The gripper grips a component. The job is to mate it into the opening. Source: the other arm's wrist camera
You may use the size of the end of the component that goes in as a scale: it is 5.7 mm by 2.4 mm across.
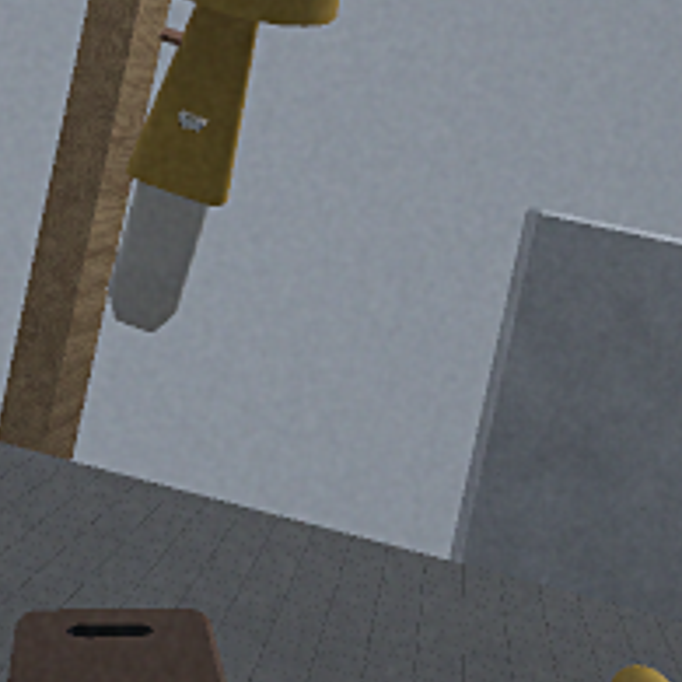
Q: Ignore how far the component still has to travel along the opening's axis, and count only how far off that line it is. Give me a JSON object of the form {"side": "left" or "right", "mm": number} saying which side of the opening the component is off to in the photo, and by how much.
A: {"side": "right", "mm": 2.1}
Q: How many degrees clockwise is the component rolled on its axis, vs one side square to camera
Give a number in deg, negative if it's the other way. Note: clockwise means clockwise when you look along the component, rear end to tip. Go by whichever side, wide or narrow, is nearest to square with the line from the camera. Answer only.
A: 6
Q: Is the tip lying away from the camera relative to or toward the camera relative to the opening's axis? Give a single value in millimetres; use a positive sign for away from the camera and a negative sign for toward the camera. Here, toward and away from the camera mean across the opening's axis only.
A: 3.4
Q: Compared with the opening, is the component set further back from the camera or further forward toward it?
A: Further back
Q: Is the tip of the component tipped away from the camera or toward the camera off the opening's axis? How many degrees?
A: Away, 27°
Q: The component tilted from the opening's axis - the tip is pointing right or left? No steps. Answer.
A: Left
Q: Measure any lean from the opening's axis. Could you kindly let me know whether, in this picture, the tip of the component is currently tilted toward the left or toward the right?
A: The tip is tilted toward the left.
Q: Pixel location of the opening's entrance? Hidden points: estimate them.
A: [109, 630]
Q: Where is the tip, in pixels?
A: [135, 322]
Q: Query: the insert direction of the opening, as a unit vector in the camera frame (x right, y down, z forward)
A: [0.00, 1.00, 0.02]
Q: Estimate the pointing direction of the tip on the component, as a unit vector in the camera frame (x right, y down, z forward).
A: [-0.24, 0.86, 0.45]
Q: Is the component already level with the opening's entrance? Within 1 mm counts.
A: No
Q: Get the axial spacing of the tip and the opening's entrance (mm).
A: 22.6 mm
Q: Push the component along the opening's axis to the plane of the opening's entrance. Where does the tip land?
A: [136, 616]
